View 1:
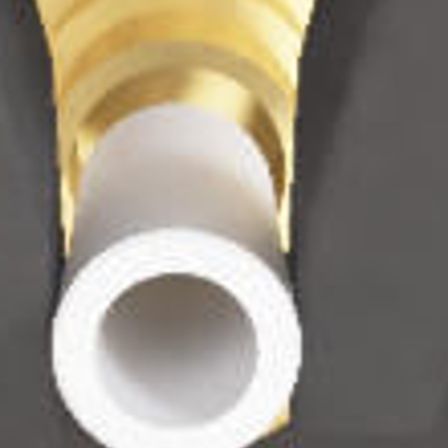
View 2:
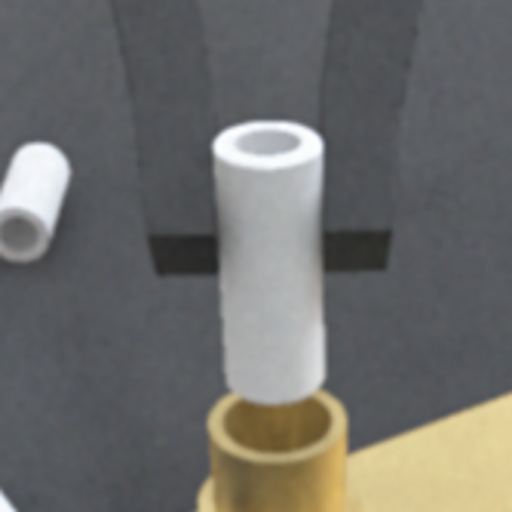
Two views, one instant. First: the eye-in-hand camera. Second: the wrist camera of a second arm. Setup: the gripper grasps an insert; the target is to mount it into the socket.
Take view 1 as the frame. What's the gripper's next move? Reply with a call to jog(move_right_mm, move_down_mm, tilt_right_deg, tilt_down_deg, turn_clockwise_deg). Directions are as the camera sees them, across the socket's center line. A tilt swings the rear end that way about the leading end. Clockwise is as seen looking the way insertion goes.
jog(0.1, -0.1, 0, 0, 0)
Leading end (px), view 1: (175, 200)
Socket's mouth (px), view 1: (177, 174)
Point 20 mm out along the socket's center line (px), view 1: (178, 256)
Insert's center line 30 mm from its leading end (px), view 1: (176, 348)
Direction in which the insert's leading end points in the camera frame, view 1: [-0.01, -0.31, 0.95]
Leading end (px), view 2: (274, 376)
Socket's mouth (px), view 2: (277, 420)
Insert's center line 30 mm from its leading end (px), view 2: (267, 147)
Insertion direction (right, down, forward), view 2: [0.02, 0.85, 0.53]
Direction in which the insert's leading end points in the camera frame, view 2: [0.02, 0.85, 0.53]
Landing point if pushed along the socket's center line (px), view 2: (276, 420)
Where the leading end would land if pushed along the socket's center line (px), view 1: (175, 175)
